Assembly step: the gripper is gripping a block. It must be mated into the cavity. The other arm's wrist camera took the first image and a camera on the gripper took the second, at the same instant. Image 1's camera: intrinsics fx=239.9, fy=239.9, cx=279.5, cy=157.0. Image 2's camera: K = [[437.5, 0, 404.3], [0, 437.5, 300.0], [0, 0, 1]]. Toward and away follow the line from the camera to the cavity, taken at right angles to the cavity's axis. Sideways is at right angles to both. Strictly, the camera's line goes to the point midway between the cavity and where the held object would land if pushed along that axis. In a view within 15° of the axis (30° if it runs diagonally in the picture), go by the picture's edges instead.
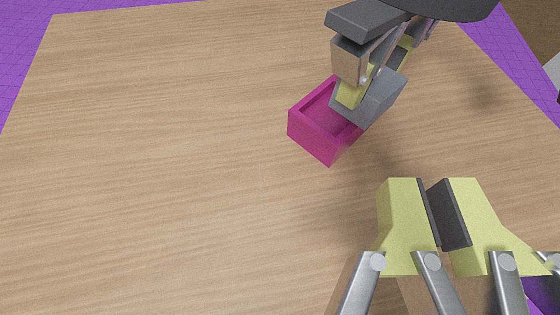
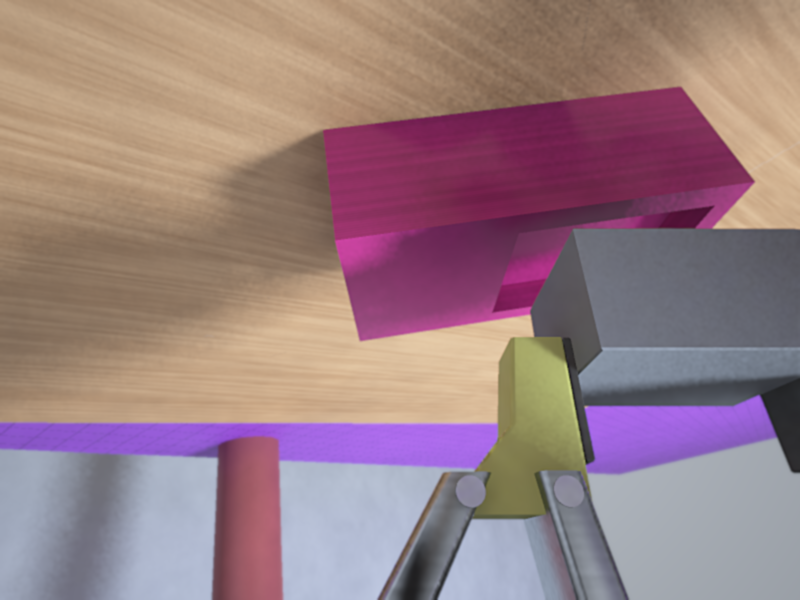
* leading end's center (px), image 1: x=360, y=105
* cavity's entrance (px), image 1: x=334, y=106
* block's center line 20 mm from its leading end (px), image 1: x=371, y=83
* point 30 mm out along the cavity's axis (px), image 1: x=343, y=79
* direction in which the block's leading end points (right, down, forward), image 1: [-0.13, 0.60, 0.79]
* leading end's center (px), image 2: x=644, y=274
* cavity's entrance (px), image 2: x=589, y=265
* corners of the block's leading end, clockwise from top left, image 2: x=572, y=227, x=798, y=227, x=697, y=309, x=529, y=309
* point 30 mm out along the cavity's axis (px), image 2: x=635, y=365
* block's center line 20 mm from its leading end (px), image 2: x=671, y=359
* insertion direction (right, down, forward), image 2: [-0.17, -0.85, 0.49]
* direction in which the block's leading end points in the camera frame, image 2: [0.00, -0.87, 0.49]
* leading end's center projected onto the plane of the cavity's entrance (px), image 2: x=615, y=219
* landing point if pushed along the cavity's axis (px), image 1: x=354, y=119

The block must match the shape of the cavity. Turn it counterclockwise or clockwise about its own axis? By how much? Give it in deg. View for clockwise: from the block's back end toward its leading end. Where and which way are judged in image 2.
counterclockwise, 1°

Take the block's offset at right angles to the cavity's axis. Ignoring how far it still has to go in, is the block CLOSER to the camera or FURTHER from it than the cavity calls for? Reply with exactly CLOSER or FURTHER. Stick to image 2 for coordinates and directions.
CLOSER

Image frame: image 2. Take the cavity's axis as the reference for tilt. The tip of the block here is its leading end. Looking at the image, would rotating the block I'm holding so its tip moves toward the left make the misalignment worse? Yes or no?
No

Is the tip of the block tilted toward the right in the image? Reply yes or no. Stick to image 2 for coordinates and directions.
yes

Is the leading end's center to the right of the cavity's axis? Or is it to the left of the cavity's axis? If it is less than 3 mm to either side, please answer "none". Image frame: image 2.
right

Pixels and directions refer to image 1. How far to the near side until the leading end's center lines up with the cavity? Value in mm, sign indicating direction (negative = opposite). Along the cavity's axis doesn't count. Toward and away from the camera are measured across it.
-6.1

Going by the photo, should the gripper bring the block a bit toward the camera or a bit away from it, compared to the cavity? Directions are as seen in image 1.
A bit away from the camera, 6.1 mm.
